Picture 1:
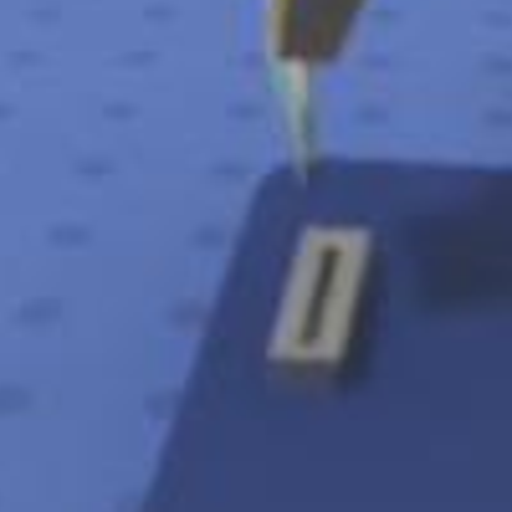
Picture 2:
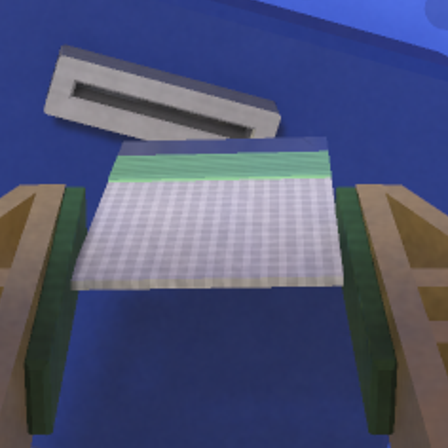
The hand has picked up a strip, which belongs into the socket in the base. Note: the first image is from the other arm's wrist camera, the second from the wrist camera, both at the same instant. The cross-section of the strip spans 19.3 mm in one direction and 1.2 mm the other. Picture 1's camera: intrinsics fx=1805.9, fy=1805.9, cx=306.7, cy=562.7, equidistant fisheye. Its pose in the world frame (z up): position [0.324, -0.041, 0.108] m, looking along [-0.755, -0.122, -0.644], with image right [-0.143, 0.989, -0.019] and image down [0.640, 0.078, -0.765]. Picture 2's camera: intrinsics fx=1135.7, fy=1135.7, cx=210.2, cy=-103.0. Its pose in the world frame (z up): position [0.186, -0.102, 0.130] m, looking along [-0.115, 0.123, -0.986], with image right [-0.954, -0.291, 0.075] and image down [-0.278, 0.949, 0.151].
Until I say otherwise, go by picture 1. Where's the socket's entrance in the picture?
(321, 290)

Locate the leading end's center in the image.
(291, 139)

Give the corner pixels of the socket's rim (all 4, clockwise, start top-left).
(326, 241), (341, 242), (315, 344), (298, 343)

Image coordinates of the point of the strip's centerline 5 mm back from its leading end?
(289, 97)

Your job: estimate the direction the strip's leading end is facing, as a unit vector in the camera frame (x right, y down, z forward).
[0.03, 0.67, 0.74]

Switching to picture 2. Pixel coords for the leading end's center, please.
(224, 145)

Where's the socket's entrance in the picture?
(163, 113)

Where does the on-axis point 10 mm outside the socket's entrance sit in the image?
(166, 148)

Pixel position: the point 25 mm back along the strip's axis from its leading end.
(208, 260)

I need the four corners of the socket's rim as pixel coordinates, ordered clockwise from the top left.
(76, 82), (253, 130), (248, 144), (72, 97)

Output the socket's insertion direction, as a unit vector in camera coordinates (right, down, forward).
[-0.07, -0.15, 0.99]

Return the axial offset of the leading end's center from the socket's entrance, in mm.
14.5 mm

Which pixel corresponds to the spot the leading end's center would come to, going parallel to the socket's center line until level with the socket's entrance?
(212, 95)

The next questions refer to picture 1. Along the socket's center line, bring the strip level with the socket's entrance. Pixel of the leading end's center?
(295, 265)

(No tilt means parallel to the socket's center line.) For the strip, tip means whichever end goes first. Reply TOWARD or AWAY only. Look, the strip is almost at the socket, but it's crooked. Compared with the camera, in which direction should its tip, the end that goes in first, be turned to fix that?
TOWARD

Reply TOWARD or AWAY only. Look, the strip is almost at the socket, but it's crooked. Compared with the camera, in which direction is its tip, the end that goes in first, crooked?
AWAY

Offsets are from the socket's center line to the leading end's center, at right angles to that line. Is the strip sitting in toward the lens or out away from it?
out

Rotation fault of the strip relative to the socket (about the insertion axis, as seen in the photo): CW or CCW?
CCW

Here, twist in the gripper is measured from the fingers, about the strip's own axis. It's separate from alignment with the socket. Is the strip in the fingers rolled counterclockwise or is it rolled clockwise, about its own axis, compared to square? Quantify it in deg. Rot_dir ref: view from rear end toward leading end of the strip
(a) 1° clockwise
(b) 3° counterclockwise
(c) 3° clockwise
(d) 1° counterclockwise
b

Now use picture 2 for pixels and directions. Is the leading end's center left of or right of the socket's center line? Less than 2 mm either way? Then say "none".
Right

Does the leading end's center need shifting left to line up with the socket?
Yes
